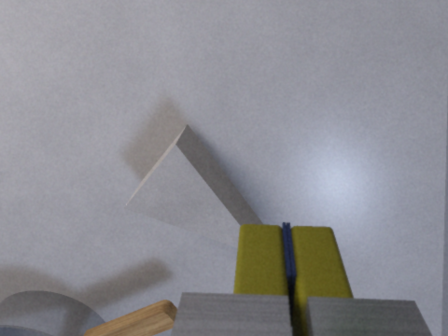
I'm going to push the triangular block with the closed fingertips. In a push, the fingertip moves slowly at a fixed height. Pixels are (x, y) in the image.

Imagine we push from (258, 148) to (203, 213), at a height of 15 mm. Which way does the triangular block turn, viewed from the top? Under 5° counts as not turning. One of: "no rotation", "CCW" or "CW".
CW
